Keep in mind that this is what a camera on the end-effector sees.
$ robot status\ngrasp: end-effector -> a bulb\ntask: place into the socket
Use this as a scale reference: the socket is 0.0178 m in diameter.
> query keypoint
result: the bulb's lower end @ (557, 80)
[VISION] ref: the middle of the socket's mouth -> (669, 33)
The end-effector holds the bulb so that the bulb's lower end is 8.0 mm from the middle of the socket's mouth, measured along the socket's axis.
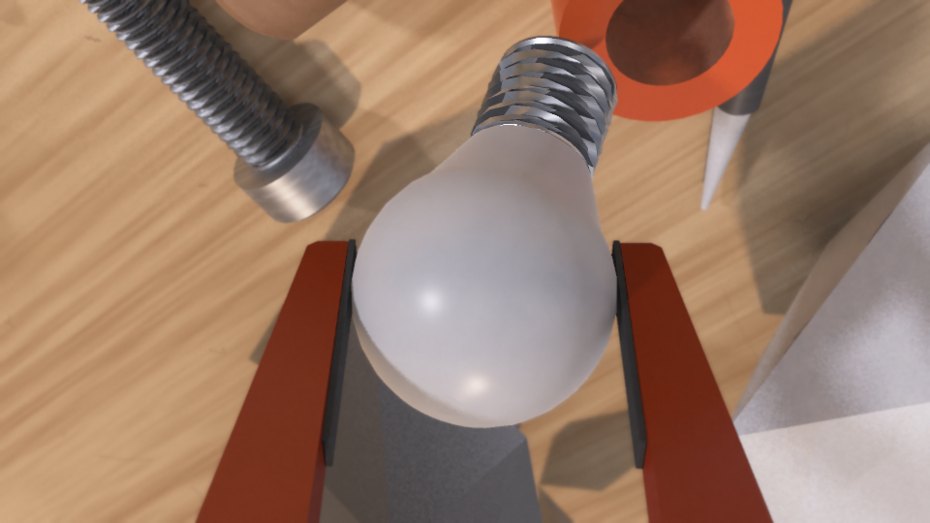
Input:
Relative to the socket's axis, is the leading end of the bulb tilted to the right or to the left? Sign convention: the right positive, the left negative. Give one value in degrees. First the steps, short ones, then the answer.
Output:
Leading end at (557, 80)
50 mm back along its center line: (449, 394)
If it were straight, that would be at (604, 369)
The difference has a component of 162.3 px to the left
At about 9.31 px/mm, that's 162.3 / 9.31 = 17.4 mm
Its rear end leans asin(17.4 / 50) = 20° that way, so its leading end points to the right
Answer: 20
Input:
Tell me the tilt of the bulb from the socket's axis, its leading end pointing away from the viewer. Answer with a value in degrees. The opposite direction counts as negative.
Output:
-3
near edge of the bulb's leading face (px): (544, 36)
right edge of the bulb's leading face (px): (613, 80)
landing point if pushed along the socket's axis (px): (552, 45)
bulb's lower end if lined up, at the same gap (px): (679, 67)
